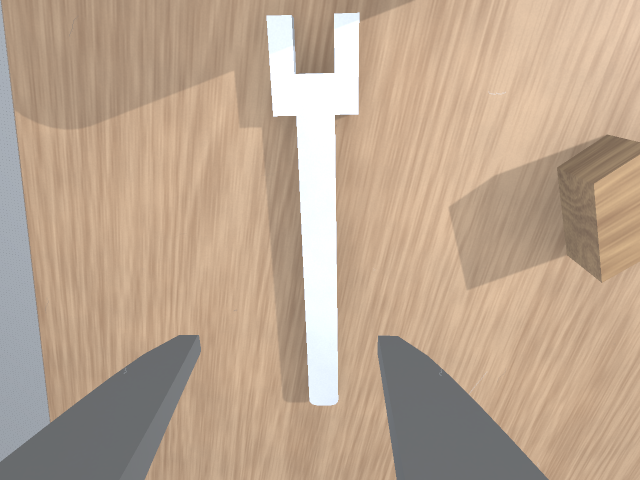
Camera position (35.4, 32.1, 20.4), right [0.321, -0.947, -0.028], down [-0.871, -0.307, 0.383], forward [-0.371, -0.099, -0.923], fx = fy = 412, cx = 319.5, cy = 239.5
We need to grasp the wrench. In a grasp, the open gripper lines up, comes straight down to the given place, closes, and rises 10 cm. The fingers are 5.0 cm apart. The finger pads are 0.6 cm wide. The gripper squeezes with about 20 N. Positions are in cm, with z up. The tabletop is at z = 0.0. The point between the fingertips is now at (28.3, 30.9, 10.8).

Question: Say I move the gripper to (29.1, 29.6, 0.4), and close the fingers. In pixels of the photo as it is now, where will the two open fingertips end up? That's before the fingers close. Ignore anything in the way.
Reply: (288, 212) and (386, 212)

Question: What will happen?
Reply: It's held firmly, and lifts cleanly.

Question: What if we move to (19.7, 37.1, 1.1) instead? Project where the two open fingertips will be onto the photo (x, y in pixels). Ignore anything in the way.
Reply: (110, 324) and (198, 324)

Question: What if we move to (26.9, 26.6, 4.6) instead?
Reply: (329, 306) and (442, 306)
